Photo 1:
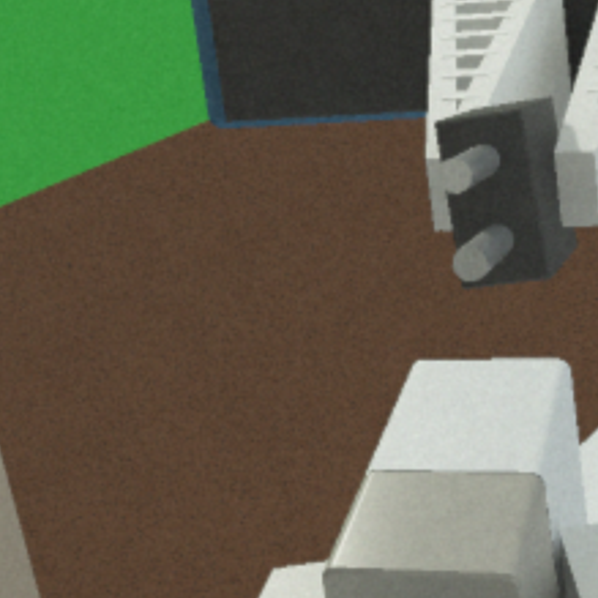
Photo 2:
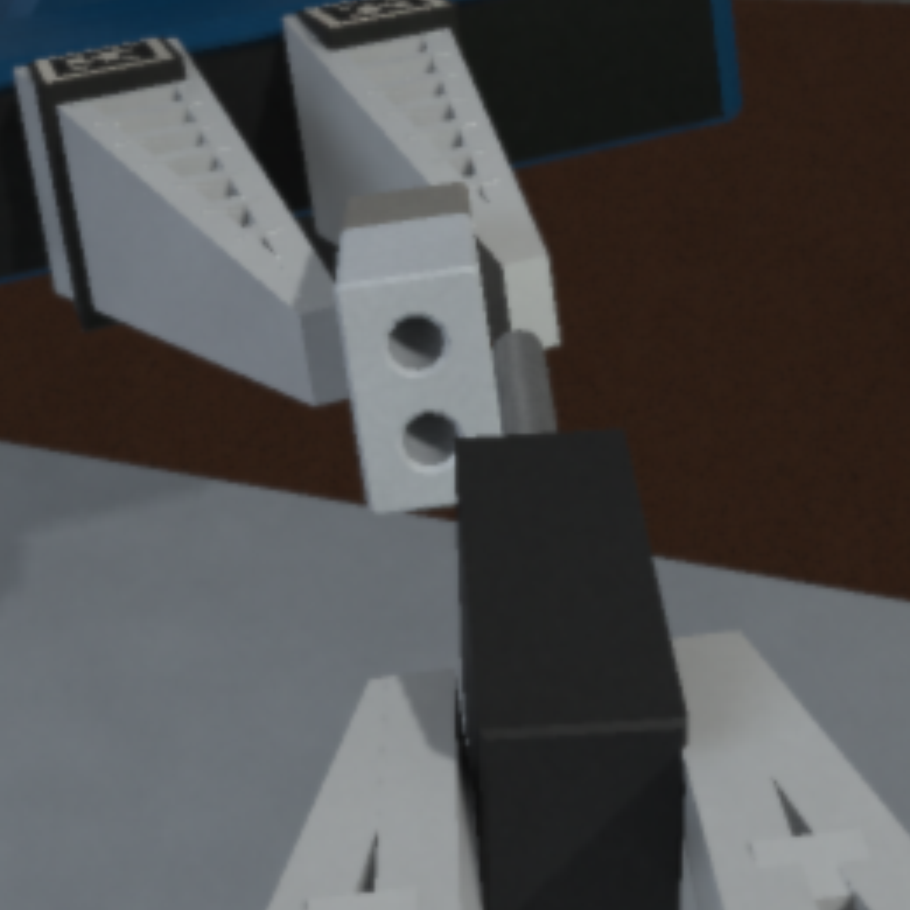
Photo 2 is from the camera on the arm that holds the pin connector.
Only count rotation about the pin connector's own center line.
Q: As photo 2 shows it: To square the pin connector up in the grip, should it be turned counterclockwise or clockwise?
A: Counterclockwise
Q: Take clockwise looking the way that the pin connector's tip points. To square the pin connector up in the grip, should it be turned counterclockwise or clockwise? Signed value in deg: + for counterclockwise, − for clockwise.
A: 6
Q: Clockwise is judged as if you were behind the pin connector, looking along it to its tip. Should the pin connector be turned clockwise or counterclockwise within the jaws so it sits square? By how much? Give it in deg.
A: Counterclockwise, 6°
